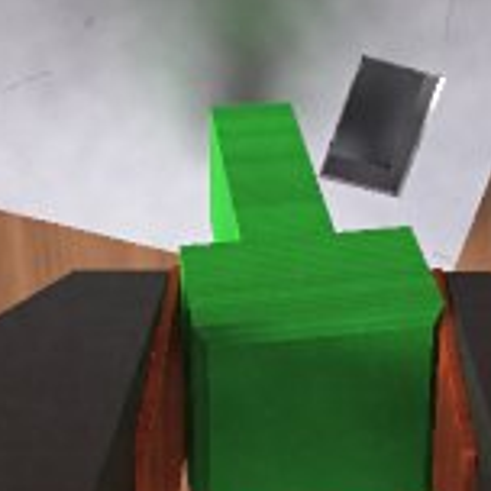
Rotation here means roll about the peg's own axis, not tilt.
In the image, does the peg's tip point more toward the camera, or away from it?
Away
